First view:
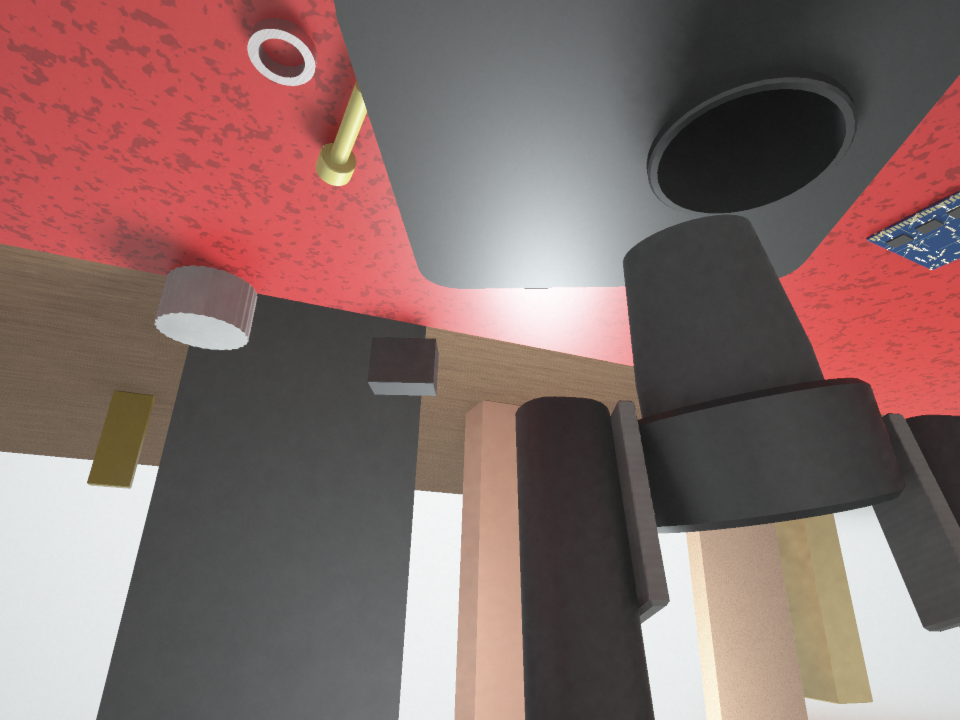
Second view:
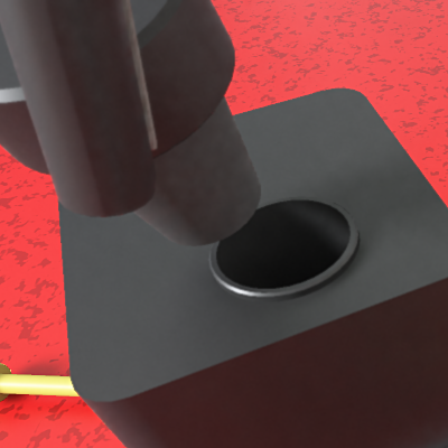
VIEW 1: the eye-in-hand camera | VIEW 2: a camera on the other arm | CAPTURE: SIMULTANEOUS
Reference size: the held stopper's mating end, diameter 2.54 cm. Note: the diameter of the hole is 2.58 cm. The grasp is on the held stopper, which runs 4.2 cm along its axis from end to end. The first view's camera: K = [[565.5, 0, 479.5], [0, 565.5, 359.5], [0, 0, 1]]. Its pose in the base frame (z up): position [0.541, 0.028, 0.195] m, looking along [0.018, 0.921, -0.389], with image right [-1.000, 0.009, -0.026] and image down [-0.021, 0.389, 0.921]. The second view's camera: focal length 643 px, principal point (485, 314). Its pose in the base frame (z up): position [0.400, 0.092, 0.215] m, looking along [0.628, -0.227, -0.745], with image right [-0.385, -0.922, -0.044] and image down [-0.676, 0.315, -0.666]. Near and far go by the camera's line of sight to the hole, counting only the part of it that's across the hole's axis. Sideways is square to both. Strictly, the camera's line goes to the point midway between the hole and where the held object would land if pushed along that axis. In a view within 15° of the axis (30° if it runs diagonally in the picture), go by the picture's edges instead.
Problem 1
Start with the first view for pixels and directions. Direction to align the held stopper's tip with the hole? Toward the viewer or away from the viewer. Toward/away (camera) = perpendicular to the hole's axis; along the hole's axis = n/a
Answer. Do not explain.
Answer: toward
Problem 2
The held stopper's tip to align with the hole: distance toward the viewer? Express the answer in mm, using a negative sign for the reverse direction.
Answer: +7
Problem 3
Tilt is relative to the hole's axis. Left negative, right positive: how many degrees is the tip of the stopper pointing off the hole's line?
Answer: -6°
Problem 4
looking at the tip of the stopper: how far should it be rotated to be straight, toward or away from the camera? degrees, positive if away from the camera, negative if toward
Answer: +12°
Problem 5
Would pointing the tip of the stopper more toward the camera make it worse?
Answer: Yes
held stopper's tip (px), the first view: (685, 246)
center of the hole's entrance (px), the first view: (746, 159)
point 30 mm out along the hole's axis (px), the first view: (782, 340)
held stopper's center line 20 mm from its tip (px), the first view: (718, 365)
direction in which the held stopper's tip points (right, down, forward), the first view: [-0.17, -0.95, 0.25]
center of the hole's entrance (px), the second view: (283, 241)
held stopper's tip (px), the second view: (208, 201)
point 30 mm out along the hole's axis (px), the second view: (231, 99)
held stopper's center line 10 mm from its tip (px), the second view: (180, 165)
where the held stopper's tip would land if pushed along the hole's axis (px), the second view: (224, 236)
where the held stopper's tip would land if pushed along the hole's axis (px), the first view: (679, 204)
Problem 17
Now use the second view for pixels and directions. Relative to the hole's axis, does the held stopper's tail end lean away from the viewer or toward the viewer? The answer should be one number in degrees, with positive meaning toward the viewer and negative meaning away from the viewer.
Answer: +10
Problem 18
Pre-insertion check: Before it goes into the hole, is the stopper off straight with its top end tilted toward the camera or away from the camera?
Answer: Its top end is tilted 10° toward the camera.
